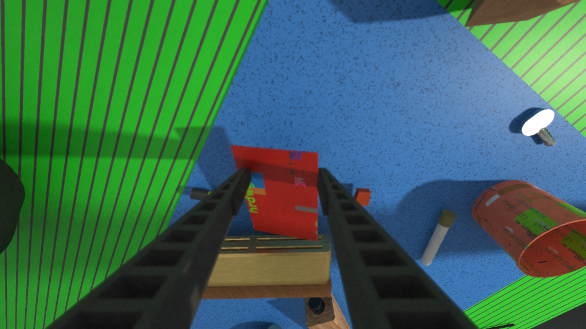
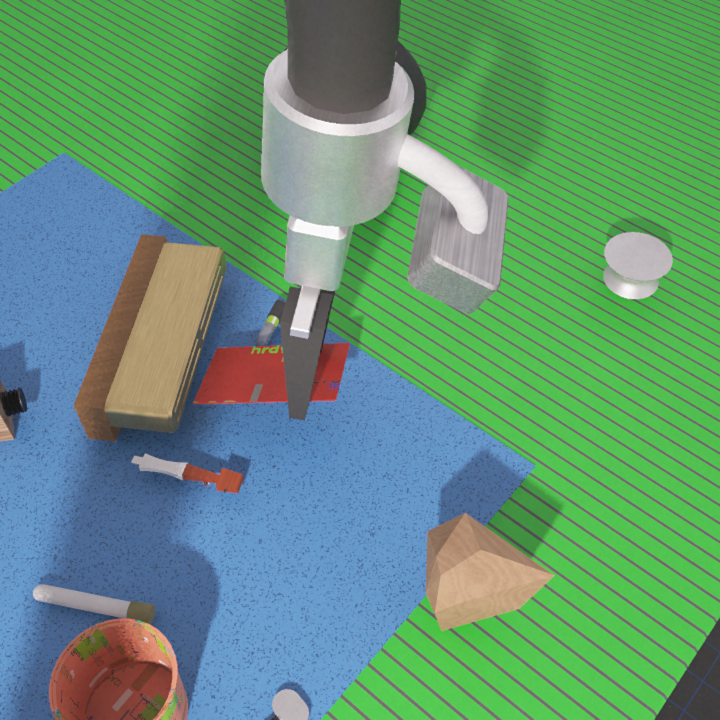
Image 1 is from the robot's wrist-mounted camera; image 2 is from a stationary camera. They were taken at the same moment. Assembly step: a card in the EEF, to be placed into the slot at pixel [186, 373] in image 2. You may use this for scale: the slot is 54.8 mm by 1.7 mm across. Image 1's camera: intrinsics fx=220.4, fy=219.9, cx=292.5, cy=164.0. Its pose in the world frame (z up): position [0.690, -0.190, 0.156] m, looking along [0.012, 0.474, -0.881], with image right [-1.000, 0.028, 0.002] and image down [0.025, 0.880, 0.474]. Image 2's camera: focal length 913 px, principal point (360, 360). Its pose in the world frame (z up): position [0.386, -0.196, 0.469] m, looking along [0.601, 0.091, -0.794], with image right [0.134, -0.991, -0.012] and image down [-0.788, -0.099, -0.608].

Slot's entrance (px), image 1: (289, 247)
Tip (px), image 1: (285, 235)
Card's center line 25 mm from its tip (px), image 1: (282, 215)
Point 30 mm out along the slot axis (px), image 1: (287, 220)
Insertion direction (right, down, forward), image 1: [0.03, 0.88, 0.47]
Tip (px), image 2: (205, 374)
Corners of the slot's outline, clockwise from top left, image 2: (197, 338), (197, 339), (175, 410), (175, 409)
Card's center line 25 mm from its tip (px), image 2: (244, 373)
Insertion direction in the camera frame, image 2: [-0.99, -0.10, 0.09]
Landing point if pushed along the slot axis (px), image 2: (189, 373)
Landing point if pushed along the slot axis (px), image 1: (285, 243)

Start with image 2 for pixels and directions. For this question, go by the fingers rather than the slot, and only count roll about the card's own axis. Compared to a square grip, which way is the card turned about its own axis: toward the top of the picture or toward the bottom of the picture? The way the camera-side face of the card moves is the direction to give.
Up

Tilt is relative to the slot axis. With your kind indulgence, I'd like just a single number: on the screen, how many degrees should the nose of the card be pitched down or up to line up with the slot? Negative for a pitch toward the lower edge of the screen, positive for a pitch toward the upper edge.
+7°

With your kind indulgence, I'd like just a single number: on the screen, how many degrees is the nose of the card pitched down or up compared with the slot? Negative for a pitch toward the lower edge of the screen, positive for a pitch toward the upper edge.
-7°

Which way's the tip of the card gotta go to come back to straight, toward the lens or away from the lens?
Toward

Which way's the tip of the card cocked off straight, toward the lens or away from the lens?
Away

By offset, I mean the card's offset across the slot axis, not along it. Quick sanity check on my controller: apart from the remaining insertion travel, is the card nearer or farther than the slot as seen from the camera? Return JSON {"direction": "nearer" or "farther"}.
{"direction": "farther"}

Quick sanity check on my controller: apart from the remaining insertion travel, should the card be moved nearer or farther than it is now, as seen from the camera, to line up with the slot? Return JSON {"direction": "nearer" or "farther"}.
{"direction": "nearer"}

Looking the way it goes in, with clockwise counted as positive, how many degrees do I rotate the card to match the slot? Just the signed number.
-15

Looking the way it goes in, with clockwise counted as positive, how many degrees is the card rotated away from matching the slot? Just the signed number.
+15

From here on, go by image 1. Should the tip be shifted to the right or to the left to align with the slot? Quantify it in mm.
2.9 mm right

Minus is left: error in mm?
-2.9 mm

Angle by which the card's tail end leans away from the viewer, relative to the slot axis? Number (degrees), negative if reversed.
-9

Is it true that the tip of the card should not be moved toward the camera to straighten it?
No

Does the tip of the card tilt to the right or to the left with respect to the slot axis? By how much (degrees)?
3° right

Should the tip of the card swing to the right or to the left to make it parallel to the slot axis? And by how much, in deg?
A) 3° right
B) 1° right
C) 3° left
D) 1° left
C
